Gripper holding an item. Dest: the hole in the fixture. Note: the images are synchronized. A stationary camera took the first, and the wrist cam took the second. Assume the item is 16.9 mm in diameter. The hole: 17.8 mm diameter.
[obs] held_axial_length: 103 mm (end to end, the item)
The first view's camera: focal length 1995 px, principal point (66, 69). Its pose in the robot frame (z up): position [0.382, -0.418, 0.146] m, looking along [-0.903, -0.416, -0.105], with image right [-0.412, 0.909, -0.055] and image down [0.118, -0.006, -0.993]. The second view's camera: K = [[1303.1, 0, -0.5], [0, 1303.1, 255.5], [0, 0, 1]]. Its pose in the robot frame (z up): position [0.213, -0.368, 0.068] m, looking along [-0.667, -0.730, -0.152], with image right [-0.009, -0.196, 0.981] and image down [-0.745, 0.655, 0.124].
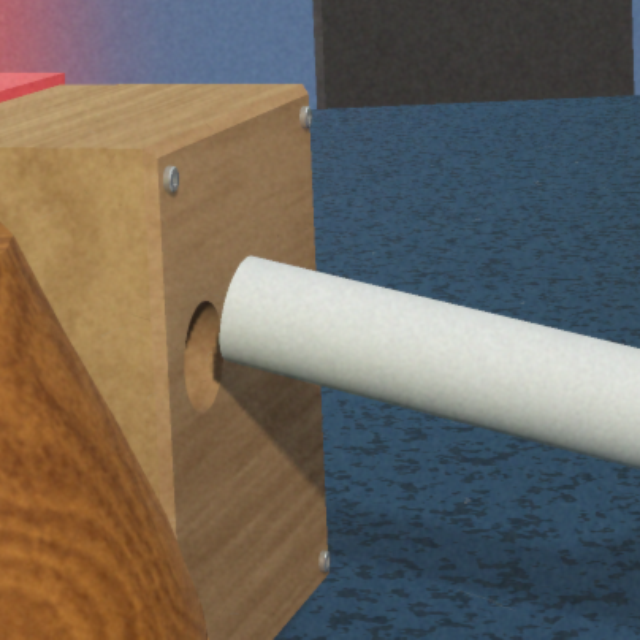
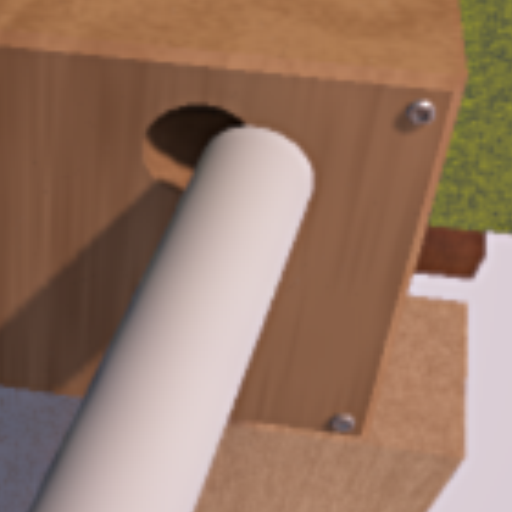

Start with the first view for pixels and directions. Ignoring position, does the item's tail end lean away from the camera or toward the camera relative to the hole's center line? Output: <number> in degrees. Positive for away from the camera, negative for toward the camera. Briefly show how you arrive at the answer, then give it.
If it were straight, the item would be seen about 70° from end-on
It's seen about 73° from end-on
Its tail end leans 73 - 70 = 3° away from the camera, so its tip points toward the camera
=> +3
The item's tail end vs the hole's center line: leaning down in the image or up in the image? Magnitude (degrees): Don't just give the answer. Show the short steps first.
Tip at (240, 308)
50 mm back along its center line: (557, 388)
If it were straight, that would be at (563, 323)
The difference has a component of 65.1 px down in the image
At about 6.89 px/mm, that's 65.1 / 6.89 = 9.4 mm
Its tail end leans asin(9.4 / 50) = 11° that way, so its tip points up in the image
=> Down, 11°
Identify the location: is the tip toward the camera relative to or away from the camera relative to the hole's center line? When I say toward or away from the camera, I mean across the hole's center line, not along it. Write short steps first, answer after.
The first view: tip at (240, 308), hole at (204, 356)
The second view: tip at (255, 175), hole at (199, 152)
Let g be the gap along the axis, d the offset away from the first view's camera, and s the offset downward in the first view
s ≈ -7.8 mm
In the first view it looks 5.2 mm out along the axis: 0.94 g + 0.35 d = 5.2
In the second view it looks 2.3 mm out along the axis: 0.6 g + 0.78 d - 0.19 s = 2.3
Solving: g = 7.2 mm, d = -4.5 mm
=> Toward
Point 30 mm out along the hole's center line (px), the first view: (387, 367)
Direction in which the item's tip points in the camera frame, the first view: [-0.90, -0.19, 0.40]
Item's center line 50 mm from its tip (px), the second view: (155, 408)
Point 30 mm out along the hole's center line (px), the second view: (181, 282)
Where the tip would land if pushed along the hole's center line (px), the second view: (258, 145)
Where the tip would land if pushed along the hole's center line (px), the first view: (196, 306)
